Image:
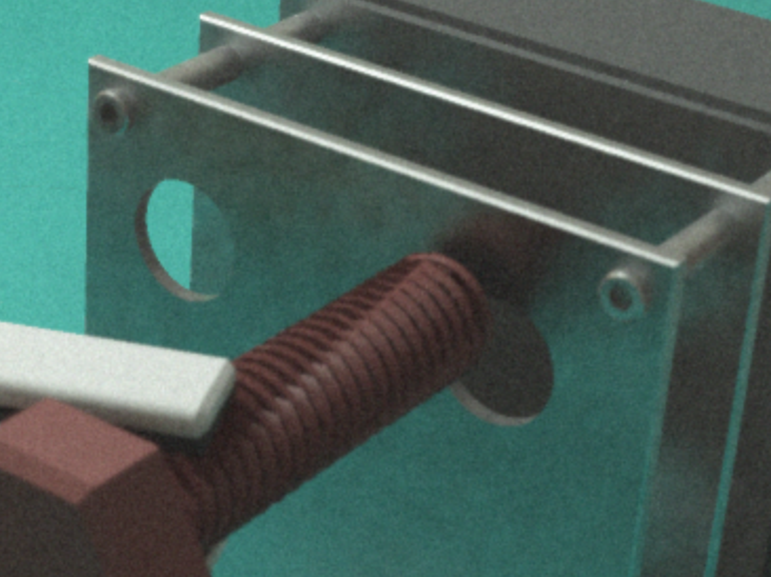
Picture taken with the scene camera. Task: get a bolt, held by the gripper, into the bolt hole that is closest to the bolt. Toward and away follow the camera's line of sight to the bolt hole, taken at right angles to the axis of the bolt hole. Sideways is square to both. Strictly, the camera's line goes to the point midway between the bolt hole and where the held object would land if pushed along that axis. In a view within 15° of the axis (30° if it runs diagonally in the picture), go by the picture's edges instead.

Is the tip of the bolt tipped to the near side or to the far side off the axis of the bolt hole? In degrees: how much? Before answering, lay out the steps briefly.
If it were straight, the bolt would be seen about 40° from end-on
It's seen about 42° from end-on
Its back end leans 42 - 40 = 2° to the far side, so its tip points to the near side
=> Near side, 2°
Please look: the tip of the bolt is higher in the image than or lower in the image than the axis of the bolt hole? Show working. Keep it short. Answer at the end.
Tip at (441, 311), bolt hole at (493, 361)
Gap along the axis ≈ 3.9 mm
Pushed straight in, it lands at (459, 300)
Its miss has a component of 69.6 px toward the top of the picture
Scale that way ≈ 8.32 px/mm
Offset = 69.6 / 8.32 = 8.4 mm
=> Higher
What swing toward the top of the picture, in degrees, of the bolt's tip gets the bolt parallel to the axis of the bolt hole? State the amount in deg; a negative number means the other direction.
0
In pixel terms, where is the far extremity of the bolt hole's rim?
(449, 389)
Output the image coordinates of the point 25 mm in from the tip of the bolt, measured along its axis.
(314, 393)
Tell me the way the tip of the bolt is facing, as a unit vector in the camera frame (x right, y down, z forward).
[0.60, -0.37, 0.71]
